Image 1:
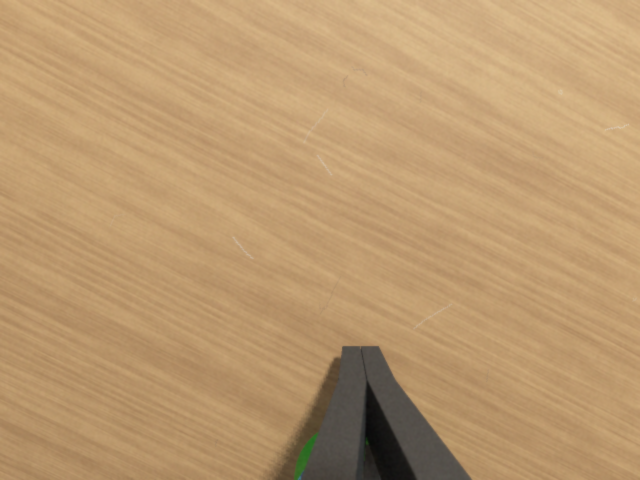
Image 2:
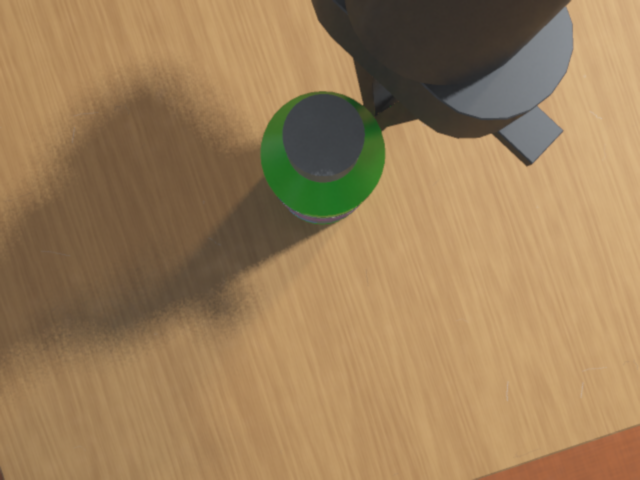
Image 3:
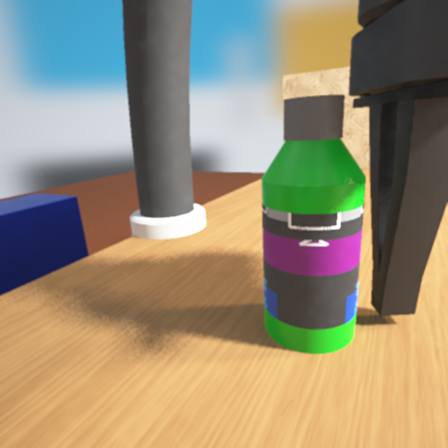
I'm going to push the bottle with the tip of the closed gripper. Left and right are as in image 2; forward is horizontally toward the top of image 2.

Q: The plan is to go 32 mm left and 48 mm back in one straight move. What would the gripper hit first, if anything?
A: The bottle
